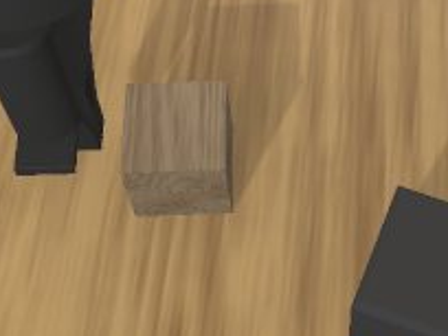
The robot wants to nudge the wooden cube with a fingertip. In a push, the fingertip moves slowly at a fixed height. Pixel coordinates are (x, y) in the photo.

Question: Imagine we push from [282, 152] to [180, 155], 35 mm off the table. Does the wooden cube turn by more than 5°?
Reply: Yes
